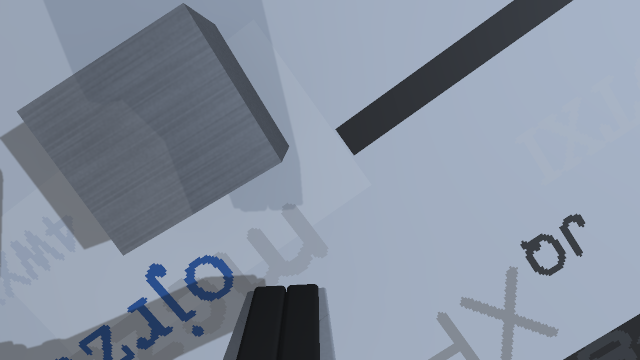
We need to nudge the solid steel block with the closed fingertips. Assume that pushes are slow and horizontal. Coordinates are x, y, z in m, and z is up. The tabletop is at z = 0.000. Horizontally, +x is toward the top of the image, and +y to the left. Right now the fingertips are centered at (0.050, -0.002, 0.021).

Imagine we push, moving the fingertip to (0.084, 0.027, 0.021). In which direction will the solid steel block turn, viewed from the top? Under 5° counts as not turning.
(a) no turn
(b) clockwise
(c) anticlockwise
b
